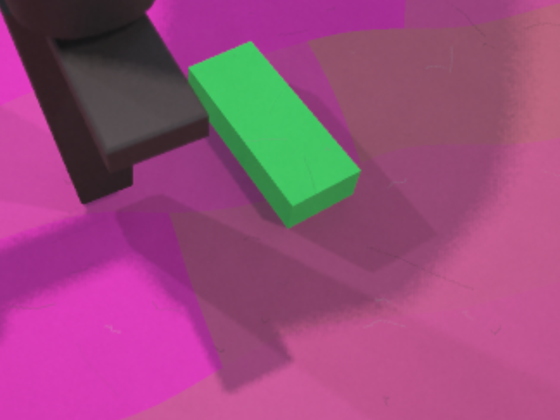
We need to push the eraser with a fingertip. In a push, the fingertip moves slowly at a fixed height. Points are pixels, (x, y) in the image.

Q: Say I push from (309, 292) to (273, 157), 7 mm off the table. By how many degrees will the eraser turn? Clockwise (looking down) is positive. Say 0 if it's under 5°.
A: 0
